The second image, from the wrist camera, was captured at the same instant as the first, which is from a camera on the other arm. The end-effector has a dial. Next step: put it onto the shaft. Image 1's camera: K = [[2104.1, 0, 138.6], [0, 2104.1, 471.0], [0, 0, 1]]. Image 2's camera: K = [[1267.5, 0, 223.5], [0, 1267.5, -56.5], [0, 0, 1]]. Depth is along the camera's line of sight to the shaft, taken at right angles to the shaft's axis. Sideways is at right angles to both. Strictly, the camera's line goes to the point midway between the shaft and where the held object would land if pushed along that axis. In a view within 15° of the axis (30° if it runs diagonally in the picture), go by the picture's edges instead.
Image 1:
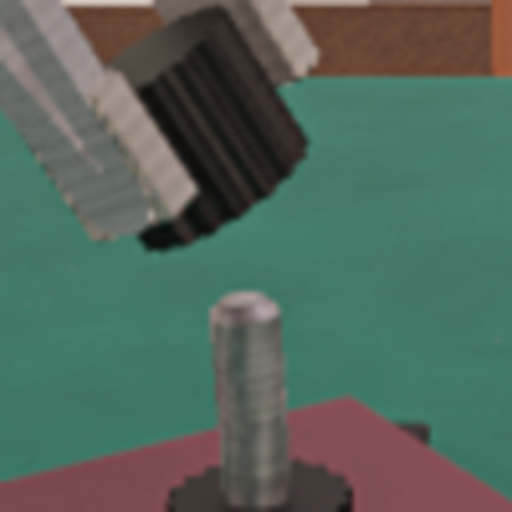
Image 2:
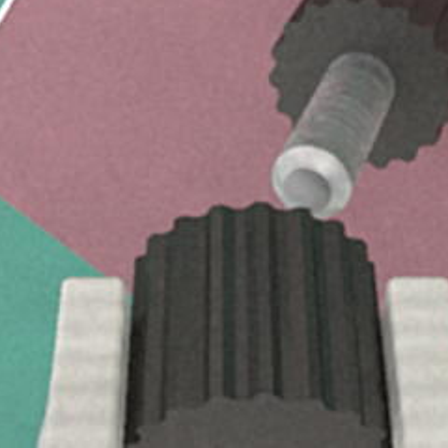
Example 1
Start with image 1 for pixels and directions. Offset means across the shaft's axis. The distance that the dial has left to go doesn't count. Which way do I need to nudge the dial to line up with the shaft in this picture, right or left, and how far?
Right, 1 mm

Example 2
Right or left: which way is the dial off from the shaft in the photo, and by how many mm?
Left, 1 mm

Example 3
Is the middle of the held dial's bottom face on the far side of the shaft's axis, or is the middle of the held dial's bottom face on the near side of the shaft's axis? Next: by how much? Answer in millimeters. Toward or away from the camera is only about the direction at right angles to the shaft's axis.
far side, 3 mm

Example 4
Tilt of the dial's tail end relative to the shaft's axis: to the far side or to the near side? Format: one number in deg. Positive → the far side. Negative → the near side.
-2

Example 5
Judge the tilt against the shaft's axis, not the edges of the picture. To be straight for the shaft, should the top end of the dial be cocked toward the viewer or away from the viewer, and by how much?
Away from the viewer, 2°

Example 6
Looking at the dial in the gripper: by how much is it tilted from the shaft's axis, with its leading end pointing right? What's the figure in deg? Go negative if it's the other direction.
+28

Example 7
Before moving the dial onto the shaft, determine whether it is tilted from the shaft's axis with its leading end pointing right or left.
right
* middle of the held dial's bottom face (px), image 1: (225, 194)
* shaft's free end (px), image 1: (243, 299)
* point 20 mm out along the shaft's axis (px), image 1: (229, 125)
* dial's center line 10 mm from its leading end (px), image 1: (177, 120)
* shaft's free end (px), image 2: (307, 190)
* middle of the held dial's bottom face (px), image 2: (253, 275)
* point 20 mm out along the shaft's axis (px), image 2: (246, 310)
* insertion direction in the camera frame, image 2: [0.31, -0.33, 0.89]
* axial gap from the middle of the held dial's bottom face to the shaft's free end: 11 mm
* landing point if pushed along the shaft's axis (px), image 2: (287, 209)
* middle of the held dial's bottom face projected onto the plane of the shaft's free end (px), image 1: (233, 291)
